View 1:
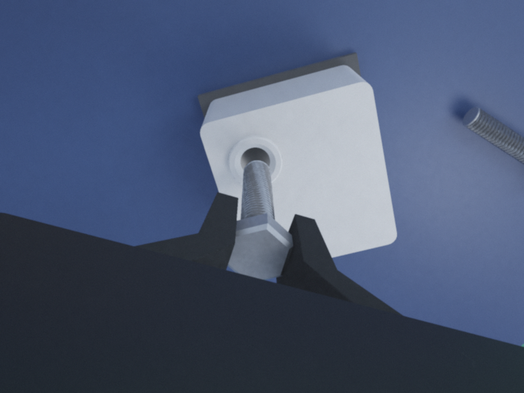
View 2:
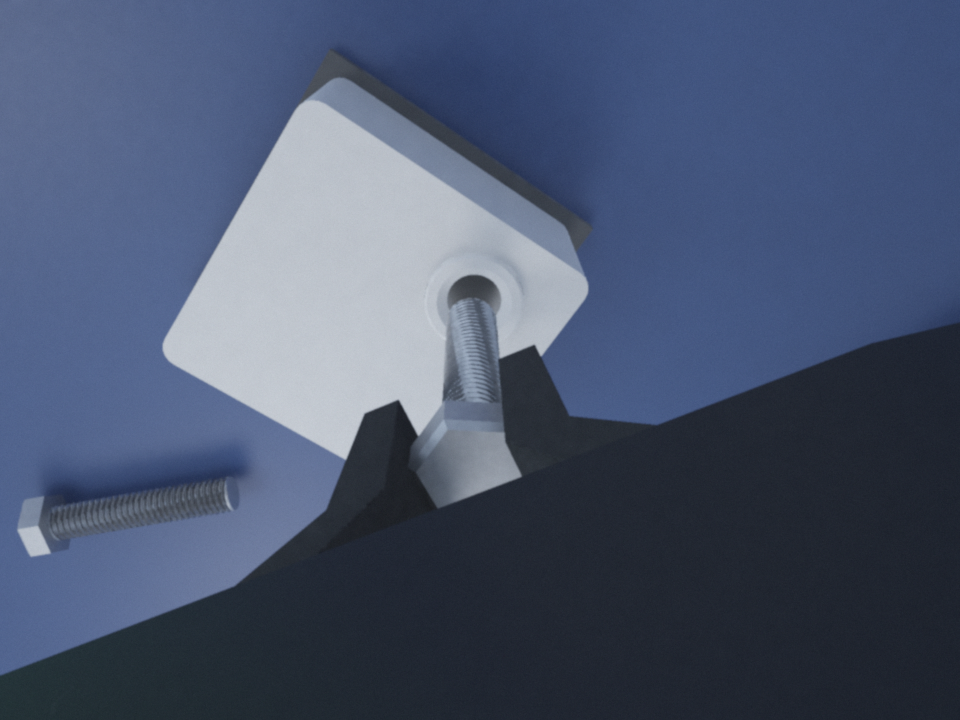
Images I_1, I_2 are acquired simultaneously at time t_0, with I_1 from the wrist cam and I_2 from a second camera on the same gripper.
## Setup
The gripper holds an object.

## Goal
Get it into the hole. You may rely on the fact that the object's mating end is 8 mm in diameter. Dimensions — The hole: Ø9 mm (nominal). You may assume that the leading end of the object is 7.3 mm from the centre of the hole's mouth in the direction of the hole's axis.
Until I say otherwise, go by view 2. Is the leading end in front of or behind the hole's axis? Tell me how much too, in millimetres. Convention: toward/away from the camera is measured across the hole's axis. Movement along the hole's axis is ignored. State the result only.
behind, 0.2 mm
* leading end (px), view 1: (256, 172)
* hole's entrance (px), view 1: (255, 163)
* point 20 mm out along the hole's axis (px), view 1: (255, 189)
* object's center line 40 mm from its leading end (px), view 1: (258, 241)
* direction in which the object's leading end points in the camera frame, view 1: [-0.02, -0.41, 0.91]
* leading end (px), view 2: (471, 320)
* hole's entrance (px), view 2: (474, 303)
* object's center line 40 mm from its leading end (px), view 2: (473, 447)
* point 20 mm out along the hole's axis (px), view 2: (475, 351)
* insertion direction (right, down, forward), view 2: [-0.01, -0.41, 0.91]
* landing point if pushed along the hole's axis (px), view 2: (471, 304)
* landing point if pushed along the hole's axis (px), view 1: (256, 164)
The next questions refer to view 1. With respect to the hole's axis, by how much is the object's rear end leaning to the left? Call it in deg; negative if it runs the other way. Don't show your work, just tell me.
0
